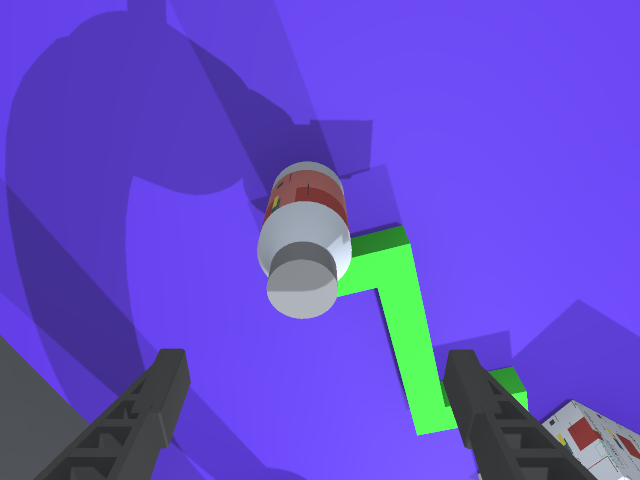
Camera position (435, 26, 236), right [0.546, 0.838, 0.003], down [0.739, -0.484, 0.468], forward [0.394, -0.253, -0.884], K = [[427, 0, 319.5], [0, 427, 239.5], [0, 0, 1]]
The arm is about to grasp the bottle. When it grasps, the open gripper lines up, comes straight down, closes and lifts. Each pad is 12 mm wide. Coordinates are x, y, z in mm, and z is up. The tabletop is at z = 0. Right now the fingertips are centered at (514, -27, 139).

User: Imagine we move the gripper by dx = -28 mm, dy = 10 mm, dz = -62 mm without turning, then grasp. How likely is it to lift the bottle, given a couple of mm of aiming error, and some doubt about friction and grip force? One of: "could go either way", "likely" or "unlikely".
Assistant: unlikely

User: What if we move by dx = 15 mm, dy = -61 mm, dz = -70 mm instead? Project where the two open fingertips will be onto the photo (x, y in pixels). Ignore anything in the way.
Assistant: (153, 332) and (310, 332)

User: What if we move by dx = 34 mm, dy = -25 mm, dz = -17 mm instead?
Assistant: (209, 415) and (412, 415)
